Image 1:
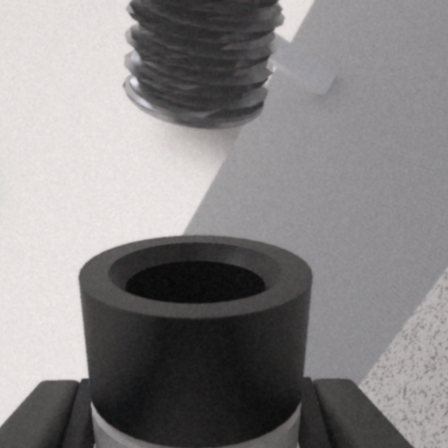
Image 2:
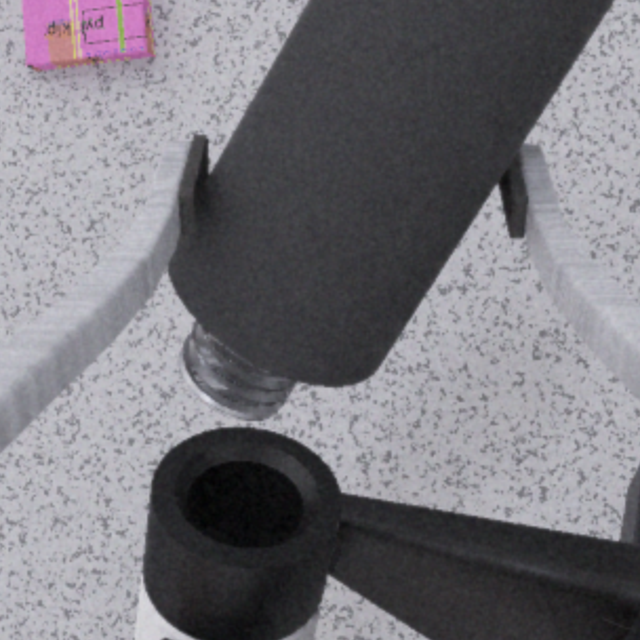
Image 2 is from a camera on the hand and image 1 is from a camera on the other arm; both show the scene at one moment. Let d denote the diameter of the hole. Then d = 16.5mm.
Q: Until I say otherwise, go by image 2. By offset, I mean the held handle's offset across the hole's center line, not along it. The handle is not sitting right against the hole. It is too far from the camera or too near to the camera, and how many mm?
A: Too far from the camera, by 1.5 mm.

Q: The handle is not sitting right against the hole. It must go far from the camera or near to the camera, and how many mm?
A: Near to the camera, by 1.5 mm.

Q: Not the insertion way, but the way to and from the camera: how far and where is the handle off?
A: 1.5 mm too far from the camera

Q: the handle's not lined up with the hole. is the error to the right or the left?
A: to the left

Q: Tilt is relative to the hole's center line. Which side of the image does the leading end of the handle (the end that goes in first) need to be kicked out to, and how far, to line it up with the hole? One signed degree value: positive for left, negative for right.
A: -19°

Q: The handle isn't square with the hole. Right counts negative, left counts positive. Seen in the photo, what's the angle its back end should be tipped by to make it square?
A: 19°

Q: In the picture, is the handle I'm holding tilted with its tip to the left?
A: Yes

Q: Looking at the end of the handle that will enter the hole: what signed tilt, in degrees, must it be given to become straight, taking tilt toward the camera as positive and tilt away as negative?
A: -2°
